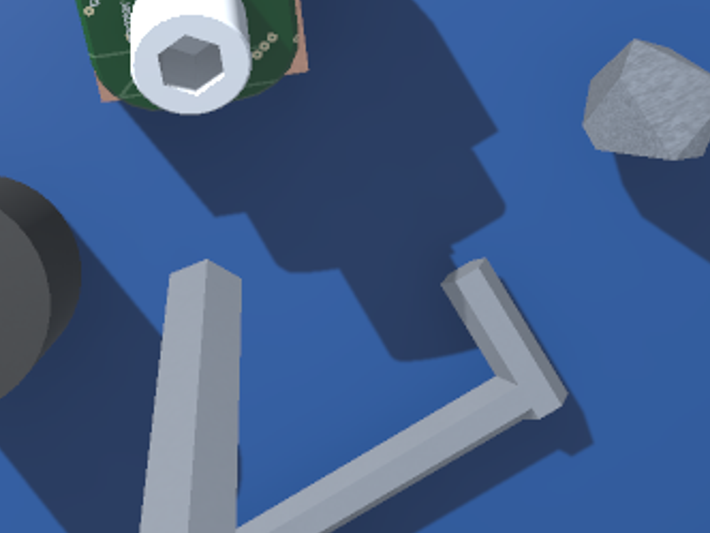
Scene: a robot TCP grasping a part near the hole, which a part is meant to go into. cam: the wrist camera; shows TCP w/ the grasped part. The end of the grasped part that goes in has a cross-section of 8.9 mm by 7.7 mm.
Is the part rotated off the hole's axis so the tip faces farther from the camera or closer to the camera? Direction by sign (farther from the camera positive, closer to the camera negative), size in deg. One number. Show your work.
Tip at (204, 290)
30 mm back along its center line: (191, 485)
If it were straight, that would be at (217, 517)
The difference has a component of 30.1 px closer to the camera
At about 7.28 px/mm, that's 30.1 / 7.28 = 4.1 mm
Its back end leans asin(4.1 / 30) = 8° that way, so its tip points farther from the camera
=> 8

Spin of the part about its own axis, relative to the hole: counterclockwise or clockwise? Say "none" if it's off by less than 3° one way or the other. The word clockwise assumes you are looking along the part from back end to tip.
Clockwise

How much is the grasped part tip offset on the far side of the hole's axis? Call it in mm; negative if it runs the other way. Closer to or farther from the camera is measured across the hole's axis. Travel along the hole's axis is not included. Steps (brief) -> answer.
Tip at (204, 290), hole at (191, 65)
Gap along the axis ≈ 43.5 mm
Pushed straight in, it lands at (193, 77)
Its miss has a component of 12.3 px farther from the camera
Scale that way ≈ 6.27 px/mm
Offset = 12.3 / 6.27 = 2.0 mm
=> 2.0
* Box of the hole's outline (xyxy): [158, 35, 223, 94]
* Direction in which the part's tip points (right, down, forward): [0.02, -0.49, 0.87]
